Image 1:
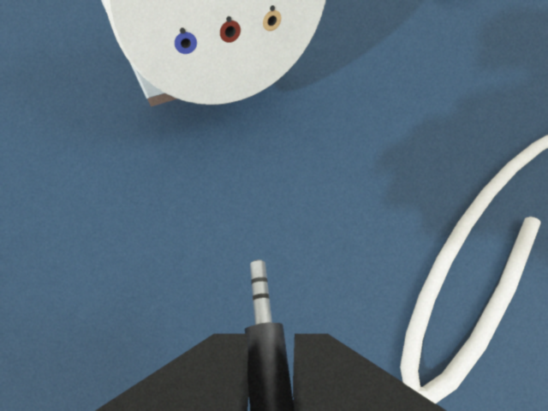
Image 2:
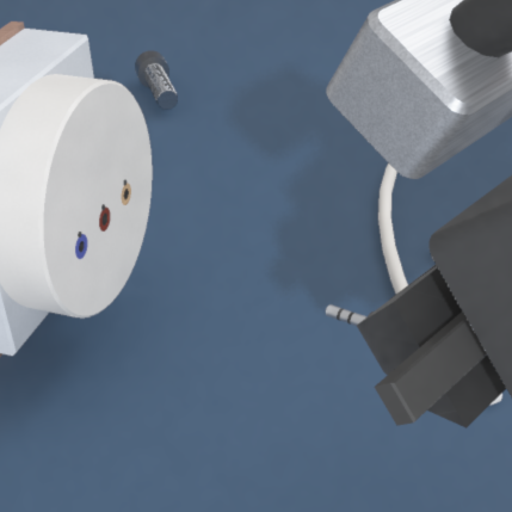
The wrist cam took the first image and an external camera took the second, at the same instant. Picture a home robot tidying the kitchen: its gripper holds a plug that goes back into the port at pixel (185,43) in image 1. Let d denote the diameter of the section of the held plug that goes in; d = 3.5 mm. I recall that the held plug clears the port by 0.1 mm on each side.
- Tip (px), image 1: (257, 261)
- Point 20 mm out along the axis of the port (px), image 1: (203, 78)
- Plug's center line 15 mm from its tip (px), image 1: (264, 332)
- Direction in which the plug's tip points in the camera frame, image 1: [-0.12, -0.83, 0.55]
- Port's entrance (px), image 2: (81, 246)
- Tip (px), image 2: (327, 309)
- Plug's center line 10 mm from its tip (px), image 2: (357, 320)
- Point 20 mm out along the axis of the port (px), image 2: (138, 256)
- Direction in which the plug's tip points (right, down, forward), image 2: [-0.80, -0.30, 0.52]
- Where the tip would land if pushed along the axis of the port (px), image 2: (70, 261)
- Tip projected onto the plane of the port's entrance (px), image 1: (165, 50)
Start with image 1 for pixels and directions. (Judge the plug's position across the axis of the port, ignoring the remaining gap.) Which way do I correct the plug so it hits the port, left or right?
right
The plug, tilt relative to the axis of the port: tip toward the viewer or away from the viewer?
Away
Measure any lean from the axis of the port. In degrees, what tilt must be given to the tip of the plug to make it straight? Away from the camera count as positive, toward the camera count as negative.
-7°
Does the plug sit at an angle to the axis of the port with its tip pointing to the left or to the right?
Right
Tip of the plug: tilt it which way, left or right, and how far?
16° to the left
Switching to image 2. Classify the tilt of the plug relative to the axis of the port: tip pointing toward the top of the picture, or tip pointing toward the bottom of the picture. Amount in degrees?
7 degrees up
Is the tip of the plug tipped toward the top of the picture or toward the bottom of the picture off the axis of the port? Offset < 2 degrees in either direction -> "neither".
Up
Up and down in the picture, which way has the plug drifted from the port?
Down
